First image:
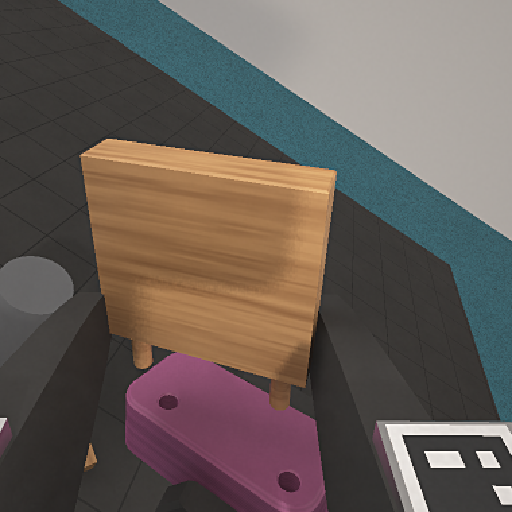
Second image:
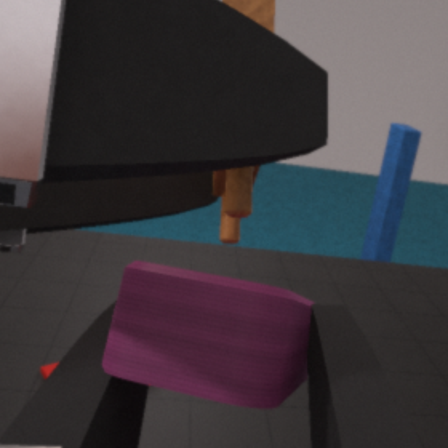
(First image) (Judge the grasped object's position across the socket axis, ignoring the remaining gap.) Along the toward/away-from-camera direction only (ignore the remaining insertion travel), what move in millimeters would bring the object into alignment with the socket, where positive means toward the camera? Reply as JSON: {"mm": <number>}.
{"mm": 5.7}
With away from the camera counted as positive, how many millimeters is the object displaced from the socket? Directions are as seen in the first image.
5.7 mm
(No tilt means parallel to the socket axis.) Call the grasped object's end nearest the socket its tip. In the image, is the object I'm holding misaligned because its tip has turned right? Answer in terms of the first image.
Yes
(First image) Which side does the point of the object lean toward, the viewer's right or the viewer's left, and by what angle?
The viewer's right, 4°
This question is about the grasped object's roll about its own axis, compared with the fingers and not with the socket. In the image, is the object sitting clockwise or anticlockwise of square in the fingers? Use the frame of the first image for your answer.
clockwise
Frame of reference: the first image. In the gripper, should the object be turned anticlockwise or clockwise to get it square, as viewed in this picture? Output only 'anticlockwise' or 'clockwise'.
anticlockwise
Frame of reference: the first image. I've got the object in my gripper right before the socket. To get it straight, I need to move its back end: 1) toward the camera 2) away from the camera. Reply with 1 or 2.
2
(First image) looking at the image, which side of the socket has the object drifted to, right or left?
left
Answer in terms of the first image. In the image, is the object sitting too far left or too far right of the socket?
Left
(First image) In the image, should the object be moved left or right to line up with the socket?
Right
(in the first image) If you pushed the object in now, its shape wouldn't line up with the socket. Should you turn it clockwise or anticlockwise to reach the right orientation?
Turn it clockwise.
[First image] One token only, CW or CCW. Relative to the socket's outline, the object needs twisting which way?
CW
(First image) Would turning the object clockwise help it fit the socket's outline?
Yes.
